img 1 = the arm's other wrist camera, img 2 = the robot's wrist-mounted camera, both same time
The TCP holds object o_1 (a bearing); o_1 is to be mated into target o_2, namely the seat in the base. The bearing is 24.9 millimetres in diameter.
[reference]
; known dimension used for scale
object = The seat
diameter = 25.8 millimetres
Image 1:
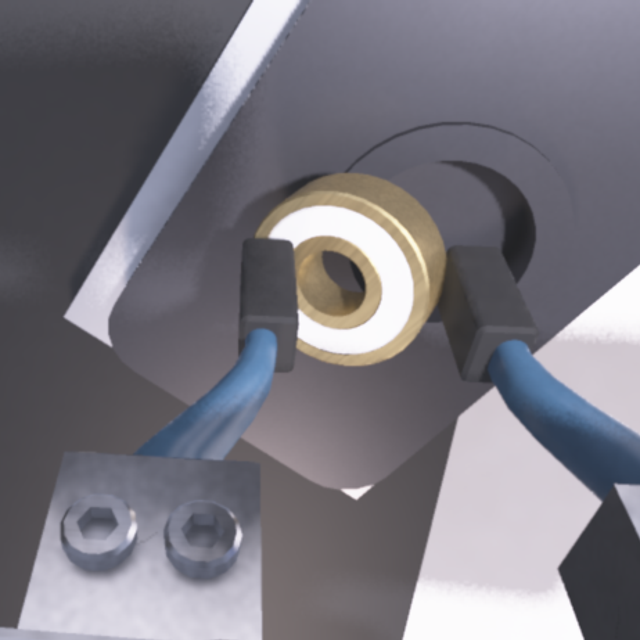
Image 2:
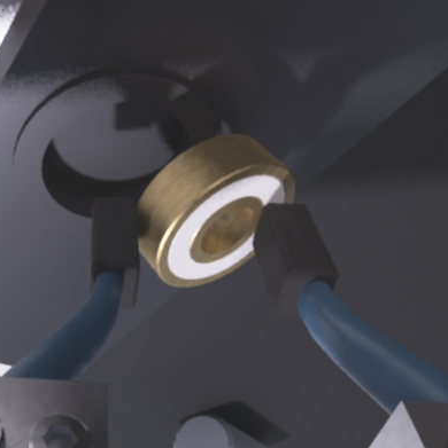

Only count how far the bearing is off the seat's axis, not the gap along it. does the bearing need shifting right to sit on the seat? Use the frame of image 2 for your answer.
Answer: no
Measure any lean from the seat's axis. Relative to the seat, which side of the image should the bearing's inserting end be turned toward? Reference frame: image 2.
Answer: Right
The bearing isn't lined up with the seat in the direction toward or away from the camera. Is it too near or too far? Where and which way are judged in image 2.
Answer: Too far
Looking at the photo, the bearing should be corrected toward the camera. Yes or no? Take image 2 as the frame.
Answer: Yes
